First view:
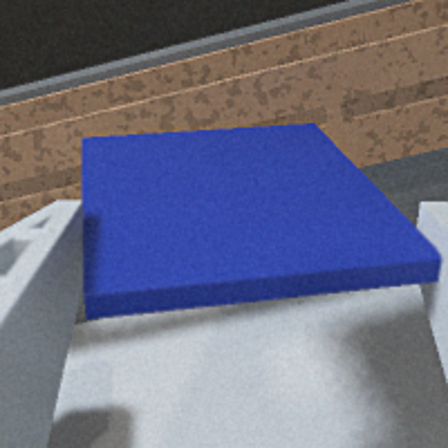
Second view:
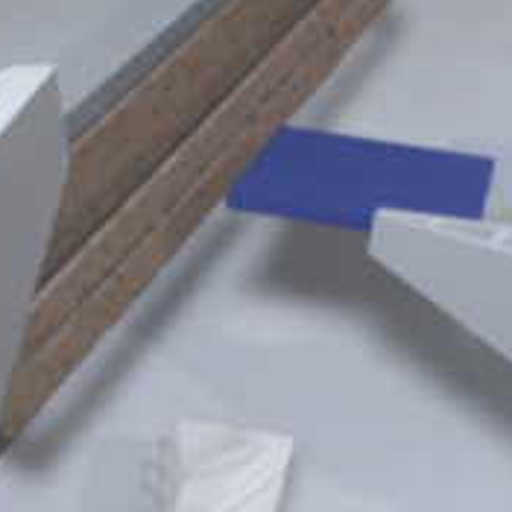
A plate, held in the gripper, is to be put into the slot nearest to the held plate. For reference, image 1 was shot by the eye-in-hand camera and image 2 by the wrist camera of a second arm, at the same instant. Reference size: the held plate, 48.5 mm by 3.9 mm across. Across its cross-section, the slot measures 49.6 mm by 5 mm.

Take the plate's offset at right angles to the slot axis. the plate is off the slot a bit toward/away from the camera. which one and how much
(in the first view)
toward, 6.3 mm
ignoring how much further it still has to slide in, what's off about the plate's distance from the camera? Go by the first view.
it's too close
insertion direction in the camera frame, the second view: [-0.92, -0.27, 0.29]
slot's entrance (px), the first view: (220, 141)
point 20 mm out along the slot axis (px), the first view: (219, 180)
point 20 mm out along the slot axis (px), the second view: (277, 187)
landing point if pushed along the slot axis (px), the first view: (203, 114)
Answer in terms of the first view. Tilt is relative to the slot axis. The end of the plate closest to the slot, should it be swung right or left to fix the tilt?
It should be swung right.
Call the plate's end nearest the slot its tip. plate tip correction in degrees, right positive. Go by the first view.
11
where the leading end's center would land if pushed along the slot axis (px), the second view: (205, 148)
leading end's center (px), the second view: (253, 163)
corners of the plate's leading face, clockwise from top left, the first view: (81, 137), (313, 122), (312, 140), (83, 155)
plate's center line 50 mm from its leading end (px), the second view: (442, 193)
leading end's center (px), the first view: (201, 139)
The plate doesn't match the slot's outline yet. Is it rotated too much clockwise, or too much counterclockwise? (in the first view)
It's rotated too much clockwise.
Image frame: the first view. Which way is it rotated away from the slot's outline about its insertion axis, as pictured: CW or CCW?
CW
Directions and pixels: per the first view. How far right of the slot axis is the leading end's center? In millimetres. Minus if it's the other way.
-4.3
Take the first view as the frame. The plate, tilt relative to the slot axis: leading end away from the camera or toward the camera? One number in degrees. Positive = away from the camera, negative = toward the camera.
4
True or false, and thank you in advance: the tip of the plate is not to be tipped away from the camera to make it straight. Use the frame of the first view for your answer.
True
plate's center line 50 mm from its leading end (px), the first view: (254, 249)
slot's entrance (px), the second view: (210, 165)
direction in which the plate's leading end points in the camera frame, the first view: [-0.20, -0.43, 0.88]
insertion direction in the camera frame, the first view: [-0.01, -0.50, 0.87]
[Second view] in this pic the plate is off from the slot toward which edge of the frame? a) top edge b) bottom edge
a
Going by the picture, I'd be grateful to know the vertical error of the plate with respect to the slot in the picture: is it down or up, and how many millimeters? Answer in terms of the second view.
Up, 4.0 mm
